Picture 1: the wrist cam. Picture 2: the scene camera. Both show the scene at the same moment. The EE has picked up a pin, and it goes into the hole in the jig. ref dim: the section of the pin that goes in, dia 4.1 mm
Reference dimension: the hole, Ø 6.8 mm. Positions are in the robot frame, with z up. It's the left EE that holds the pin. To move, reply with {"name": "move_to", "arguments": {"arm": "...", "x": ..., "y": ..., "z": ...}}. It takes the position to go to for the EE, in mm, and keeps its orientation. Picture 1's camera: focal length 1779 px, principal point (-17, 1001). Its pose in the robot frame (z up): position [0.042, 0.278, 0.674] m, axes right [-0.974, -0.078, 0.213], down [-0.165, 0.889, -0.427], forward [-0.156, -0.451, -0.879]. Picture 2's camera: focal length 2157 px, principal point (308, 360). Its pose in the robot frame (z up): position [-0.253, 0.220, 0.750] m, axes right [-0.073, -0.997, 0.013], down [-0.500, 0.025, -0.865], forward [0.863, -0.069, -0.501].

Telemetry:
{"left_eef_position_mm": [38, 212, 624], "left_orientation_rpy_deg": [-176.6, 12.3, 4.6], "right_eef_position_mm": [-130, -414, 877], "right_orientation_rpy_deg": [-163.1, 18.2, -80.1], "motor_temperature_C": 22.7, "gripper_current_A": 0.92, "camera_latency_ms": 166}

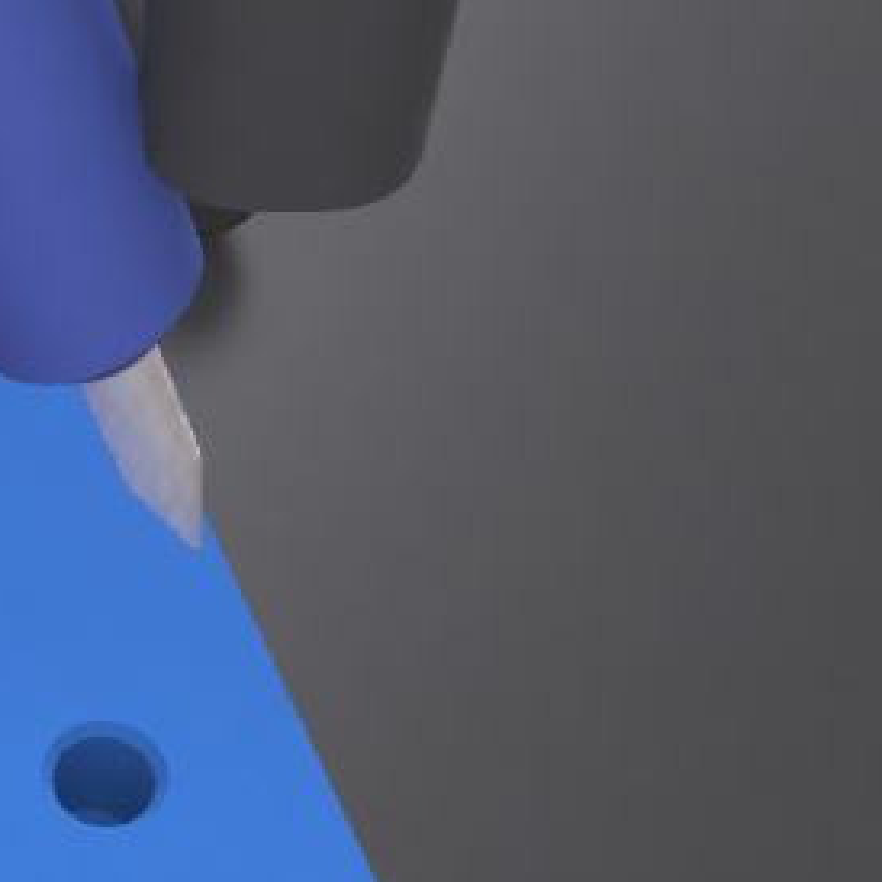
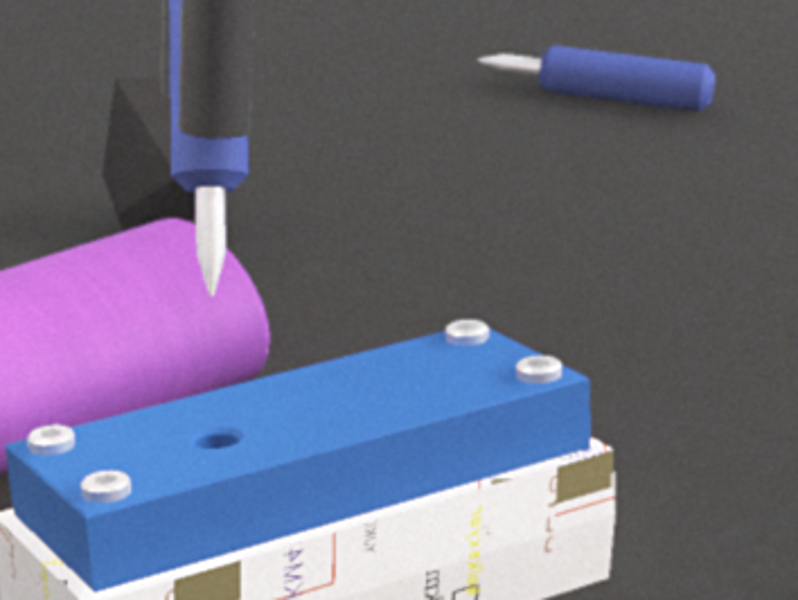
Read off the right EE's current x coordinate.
-130 mm
